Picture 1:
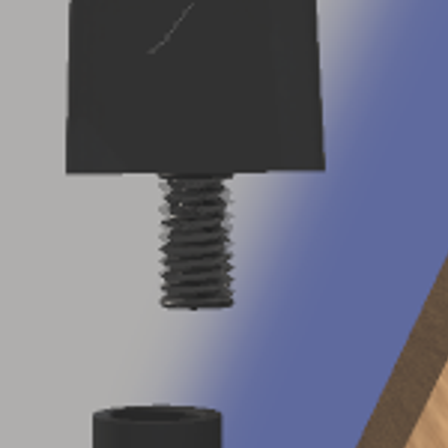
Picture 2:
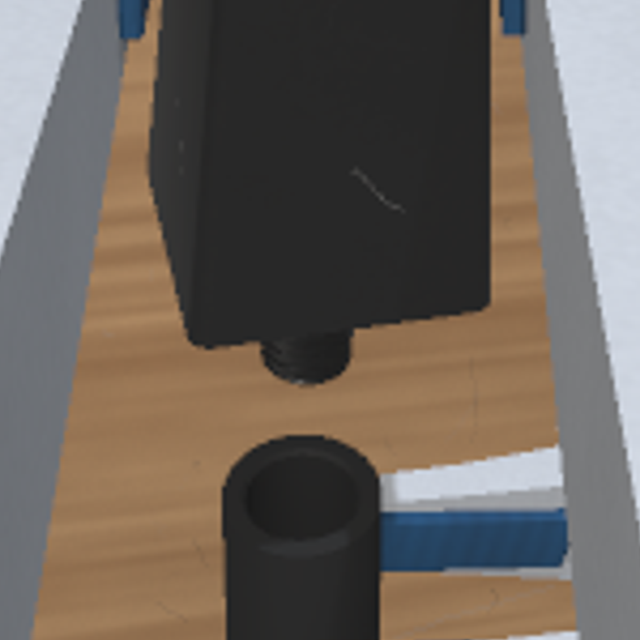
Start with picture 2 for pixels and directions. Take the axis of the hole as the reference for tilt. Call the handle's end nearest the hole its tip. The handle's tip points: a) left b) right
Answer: a
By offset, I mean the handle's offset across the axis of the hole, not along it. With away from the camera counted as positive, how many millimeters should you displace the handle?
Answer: -4.5 mm
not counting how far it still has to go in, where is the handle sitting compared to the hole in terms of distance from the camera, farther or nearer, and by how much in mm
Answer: farther, 4.5 mm
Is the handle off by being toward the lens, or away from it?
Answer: Away from the lens, 4.5 mm.
